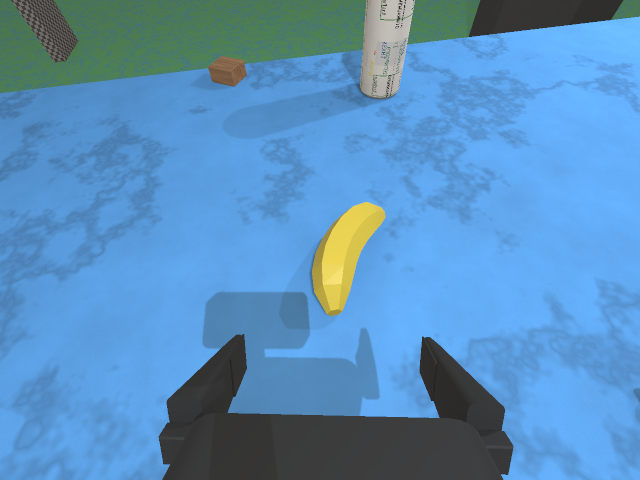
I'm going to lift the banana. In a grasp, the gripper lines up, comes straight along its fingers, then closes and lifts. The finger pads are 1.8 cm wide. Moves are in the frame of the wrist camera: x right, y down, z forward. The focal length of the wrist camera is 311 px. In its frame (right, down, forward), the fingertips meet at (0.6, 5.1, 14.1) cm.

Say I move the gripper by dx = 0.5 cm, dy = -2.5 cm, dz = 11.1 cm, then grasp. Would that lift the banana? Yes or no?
Yes

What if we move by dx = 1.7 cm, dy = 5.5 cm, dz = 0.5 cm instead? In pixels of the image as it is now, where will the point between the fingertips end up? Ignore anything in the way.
(367, 467)

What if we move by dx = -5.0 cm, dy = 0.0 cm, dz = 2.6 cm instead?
(237, 335)

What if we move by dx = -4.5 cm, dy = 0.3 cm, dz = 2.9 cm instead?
(248, 339)

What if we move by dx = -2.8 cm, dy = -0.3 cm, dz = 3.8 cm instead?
(280, 323)
